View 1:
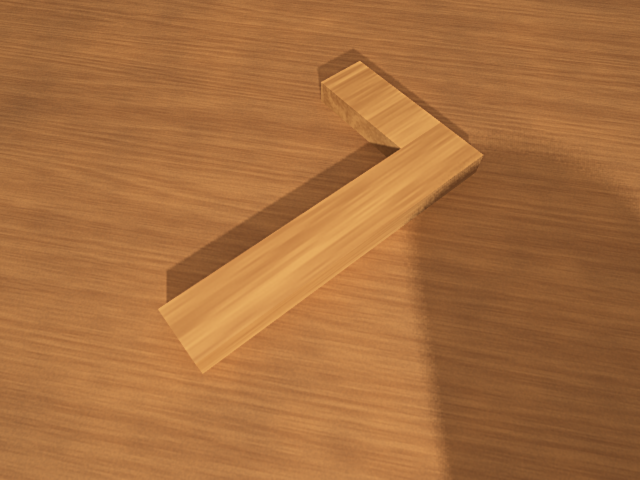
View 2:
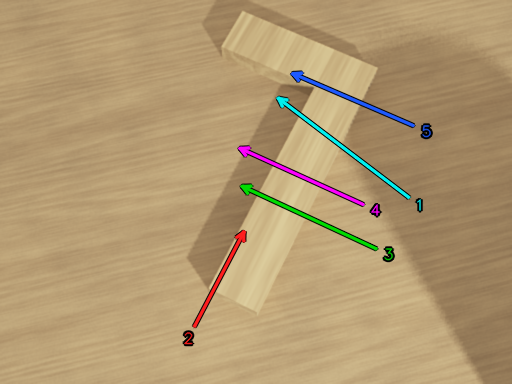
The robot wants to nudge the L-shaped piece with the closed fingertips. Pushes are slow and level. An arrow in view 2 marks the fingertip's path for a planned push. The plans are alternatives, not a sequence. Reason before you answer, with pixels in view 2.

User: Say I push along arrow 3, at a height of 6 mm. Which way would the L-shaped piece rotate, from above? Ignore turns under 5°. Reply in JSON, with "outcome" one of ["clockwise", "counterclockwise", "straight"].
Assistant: Center of mass: [291, 140]
Path: [376, 248] to [242, 186]
Looking along the push, its line passes 34 mm left of the center of mass.
Pushing on the left turns it clockwise.
Answer: {"outcome": "clockwise"}

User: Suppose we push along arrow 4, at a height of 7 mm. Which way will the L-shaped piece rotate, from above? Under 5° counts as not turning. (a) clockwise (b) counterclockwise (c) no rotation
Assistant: Center of mass: [291, 140]
Path: [363, 204] to [240, 148]
Looking along the push, its line passes 16 mm left of the center of mass.
Pushing on the left turns it clockwise.
Answer: a
